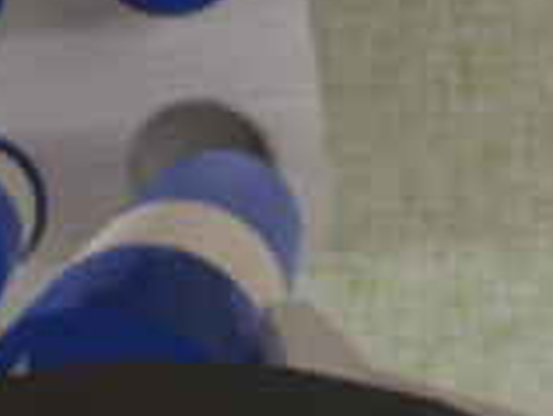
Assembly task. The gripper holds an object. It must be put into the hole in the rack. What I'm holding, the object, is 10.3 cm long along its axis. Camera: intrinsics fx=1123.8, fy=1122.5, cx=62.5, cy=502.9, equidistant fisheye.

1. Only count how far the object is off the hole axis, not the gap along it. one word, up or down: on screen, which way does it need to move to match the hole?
up
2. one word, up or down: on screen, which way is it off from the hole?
down
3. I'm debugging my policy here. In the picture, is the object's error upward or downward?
Downward
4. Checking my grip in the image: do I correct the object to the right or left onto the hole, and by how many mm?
Left, 1.4 mm
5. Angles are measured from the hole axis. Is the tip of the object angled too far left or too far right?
Too far right
